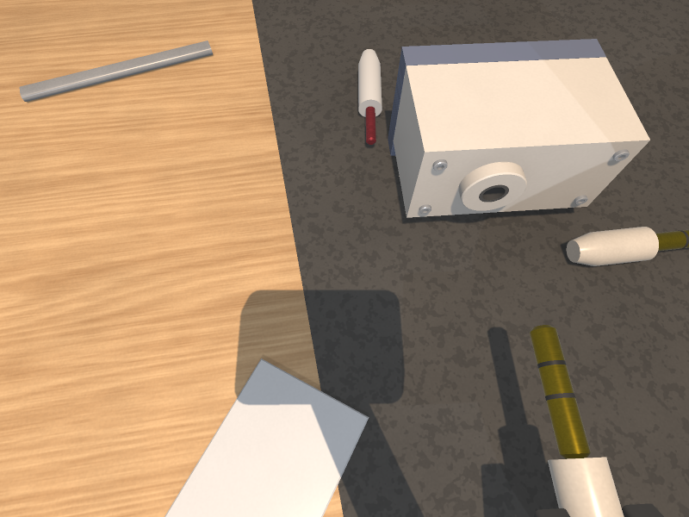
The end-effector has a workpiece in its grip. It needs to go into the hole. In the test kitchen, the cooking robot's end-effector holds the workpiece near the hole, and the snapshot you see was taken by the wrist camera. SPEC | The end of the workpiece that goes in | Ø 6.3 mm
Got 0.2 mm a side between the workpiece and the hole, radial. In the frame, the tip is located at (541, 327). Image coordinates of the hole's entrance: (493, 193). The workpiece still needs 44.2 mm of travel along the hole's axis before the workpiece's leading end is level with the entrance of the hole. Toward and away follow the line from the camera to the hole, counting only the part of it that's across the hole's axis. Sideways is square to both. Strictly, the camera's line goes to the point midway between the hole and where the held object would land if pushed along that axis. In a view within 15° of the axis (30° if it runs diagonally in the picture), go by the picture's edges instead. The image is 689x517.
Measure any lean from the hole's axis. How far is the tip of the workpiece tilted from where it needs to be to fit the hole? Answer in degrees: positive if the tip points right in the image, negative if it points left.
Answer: +2°
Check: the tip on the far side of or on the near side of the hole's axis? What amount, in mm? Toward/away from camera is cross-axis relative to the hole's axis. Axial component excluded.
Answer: near side, 3.7 mm
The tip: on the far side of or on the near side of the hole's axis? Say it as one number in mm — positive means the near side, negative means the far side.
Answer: +3.7
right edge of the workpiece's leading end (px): (551, 325)
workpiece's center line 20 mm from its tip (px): (563, 410)
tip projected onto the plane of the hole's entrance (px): (498, 185)
